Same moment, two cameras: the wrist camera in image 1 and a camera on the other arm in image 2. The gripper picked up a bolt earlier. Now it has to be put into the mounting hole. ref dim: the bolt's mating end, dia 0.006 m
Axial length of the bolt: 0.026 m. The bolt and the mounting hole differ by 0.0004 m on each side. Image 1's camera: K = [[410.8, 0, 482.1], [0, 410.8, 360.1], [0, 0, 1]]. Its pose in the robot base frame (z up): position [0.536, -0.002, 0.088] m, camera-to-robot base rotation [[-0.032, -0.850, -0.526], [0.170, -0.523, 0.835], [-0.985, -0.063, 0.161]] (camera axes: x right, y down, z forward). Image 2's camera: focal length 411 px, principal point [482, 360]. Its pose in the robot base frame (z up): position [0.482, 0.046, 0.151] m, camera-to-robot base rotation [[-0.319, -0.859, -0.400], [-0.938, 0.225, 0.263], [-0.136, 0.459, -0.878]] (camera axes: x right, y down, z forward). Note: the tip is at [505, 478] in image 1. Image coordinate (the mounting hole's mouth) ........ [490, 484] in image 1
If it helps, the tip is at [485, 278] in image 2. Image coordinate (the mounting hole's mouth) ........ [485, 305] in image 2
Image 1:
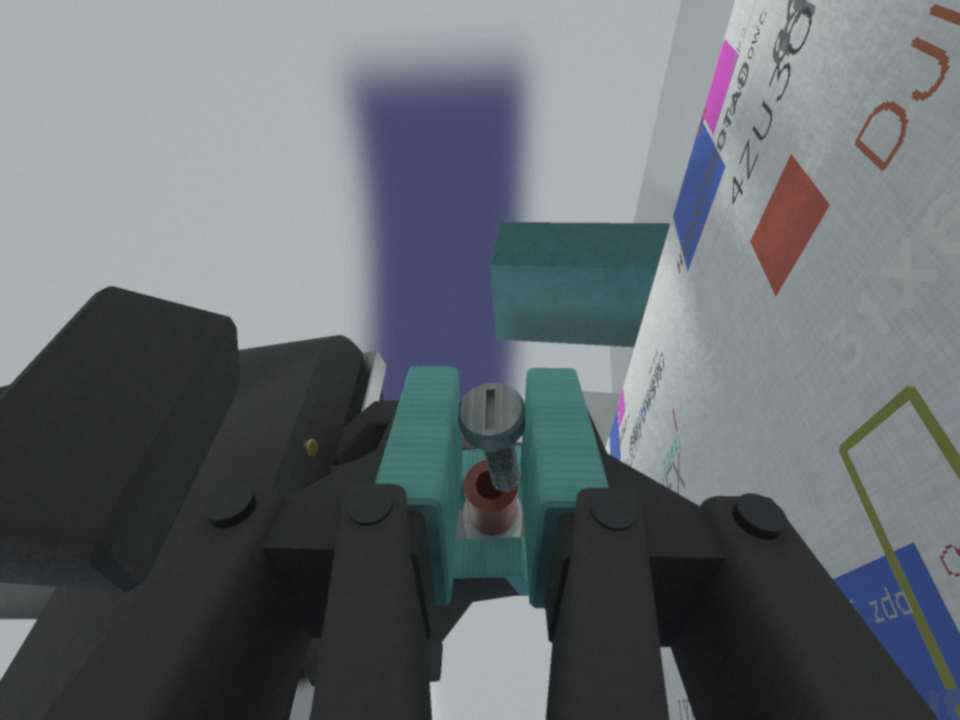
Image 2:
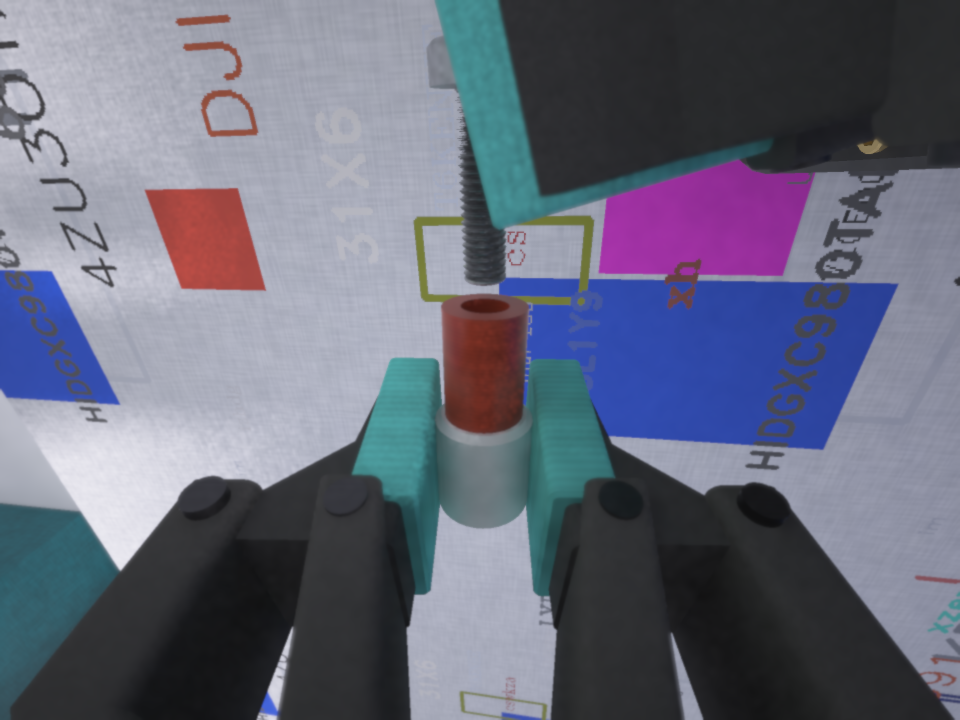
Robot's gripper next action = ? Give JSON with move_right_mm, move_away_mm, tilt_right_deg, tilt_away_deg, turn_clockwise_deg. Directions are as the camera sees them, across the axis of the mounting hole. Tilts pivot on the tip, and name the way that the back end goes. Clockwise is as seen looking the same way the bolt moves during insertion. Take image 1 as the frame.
{"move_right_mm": -3.2, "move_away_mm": 0.1, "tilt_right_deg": 6, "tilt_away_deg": -2, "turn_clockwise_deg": 0}
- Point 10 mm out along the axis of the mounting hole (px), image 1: [489, 464]
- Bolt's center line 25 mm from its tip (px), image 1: [491, 413]
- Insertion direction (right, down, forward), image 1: [0.04, 0.63, 0.77]
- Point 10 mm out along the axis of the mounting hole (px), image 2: [485, 228]
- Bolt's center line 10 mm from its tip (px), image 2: [483, 203]
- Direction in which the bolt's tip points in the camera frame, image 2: [0.03, 0.86, 0.51]
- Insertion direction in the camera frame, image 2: [-0.01, 0.91, 0.42]
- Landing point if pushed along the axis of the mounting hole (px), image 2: [484, 298]
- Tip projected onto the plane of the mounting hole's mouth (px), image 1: [505, 484]
